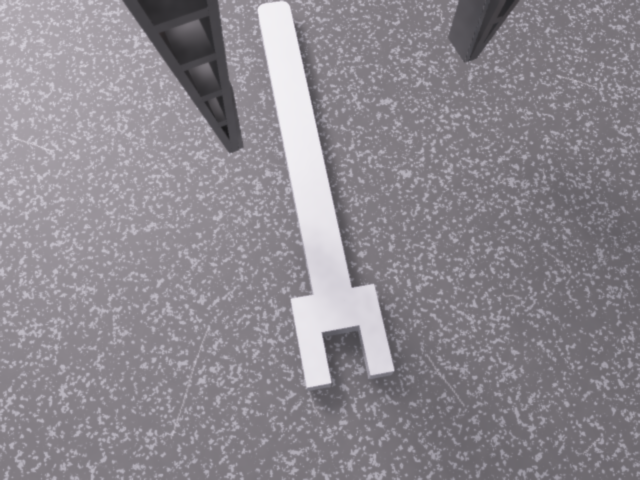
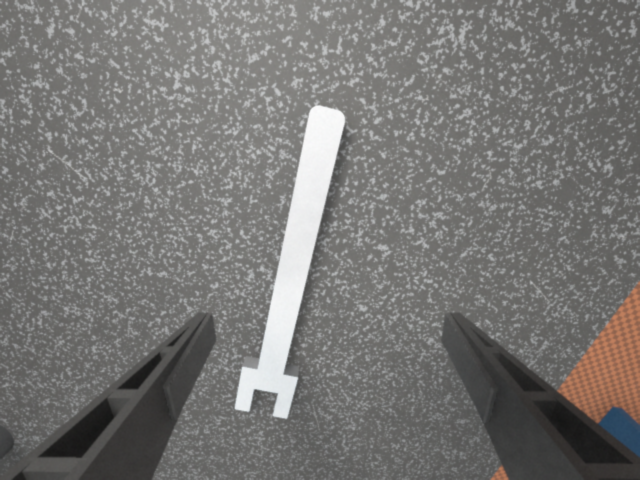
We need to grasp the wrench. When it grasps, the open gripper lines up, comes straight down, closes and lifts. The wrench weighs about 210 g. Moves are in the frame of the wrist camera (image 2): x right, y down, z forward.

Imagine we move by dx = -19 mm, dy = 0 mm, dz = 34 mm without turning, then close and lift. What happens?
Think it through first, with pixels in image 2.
Open fingertips: [201, 307] and [379, 307]
Their height above the table: 13 mm
Way in: clear.
Between the pads: nothing. They close 5 mm short of it.
Answer: The fingers miss it, and close on air.
